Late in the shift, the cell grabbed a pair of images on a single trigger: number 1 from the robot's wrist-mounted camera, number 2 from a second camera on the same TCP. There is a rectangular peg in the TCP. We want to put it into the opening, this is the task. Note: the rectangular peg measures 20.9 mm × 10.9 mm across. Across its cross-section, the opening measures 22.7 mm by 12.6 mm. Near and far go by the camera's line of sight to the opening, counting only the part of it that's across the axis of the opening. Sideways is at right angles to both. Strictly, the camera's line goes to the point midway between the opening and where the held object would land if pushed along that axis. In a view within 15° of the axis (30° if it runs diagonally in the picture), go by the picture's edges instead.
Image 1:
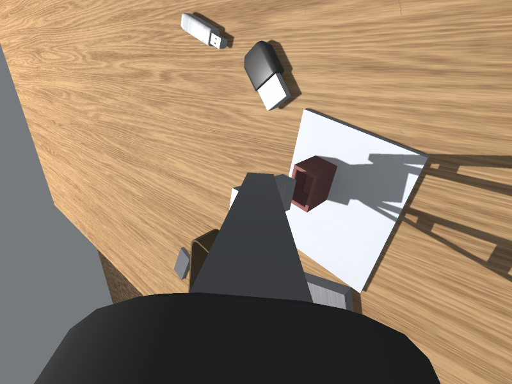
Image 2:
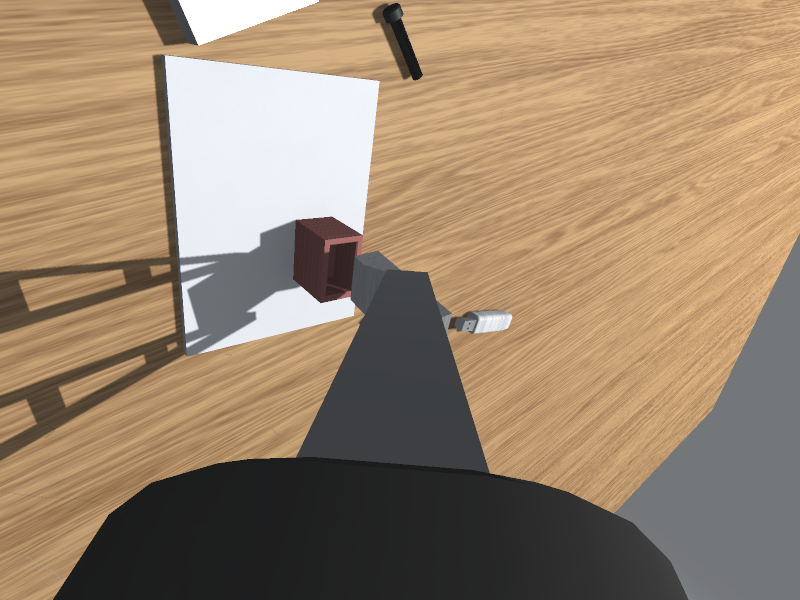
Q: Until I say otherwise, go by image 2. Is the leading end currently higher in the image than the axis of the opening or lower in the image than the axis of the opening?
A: higher
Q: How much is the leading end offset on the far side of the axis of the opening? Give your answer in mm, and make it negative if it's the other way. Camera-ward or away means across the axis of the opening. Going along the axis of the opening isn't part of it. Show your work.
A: Image 2: leading end at (363, 275), opening at (341, 269)
Image 1: leading end at (286, 191), opening at (300, 188)
Let g be the gap along the axis, d the offset away from image 2's camera, and s the offset downward in image 2
s ≈ -3.3 mm
In image 2 it looks 8.5 mm out along the axis: 0.65 g + 0.76 d + 0.01 s = 8.5
In image 1 it looks -2.8 mm across the axis (down is positive): -1.0 d - 0.02 s = -2.8
Solving: g = 9.8 mm, d = 2.9 mm
Final answer: +2.9
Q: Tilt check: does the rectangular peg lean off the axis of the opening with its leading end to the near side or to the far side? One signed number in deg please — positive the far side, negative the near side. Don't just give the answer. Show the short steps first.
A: Leading end at (363, 275)
10 mm back along its center line: (377, 288)
If it were straight, that would be at (378, 285)
The difference has a component of 1.5 px to the far side
At about 1.79 px/mm, that's 1.5 / 1.79 = 0.8 mm
Its back end leans asin(0.8 / 10) = 5° that way, so its leading end points to the near side
Final answer: -5
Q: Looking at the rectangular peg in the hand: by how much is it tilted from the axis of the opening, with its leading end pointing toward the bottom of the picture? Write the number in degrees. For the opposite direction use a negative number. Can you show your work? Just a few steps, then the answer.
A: Leading end at (363, 275)
10 mm back along its center line: (377, 288)
If it were straight, that would be at (378, 285)
The difference has a component of 2.6 px toward the bottom of the picture
At about 2.56 px/mm, that's 2.6 / 2.56 = 1.0 mm
Its back end leans asin(1.0 / 10) = 6° that way, so its leading end points toward the top of the picture
Final answer: -6
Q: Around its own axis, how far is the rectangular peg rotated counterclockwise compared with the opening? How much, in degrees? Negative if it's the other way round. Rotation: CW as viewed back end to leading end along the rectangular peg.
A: +5
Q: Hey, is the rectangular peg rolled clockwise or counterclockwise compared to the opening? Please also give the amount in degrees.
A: counterclockwise, 5°
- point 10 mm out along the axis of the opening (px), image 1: (291, 193)
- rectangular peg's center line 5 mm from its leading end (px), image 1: (281, 193)
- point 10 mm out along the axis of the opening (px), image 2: (355, 279)
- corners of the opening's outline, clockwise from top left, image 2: (330, 245), (357, 242), (352, 291), (326, 296)
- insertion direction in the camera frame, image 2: [-0.61, -0.42, 0.67]
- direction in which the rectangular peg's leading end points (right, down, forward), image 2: [-0.59, -0.53, 0.60]
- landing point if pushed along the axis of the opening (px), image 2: (350, 266)
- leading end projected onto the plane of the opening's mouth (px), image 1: (295, 187)
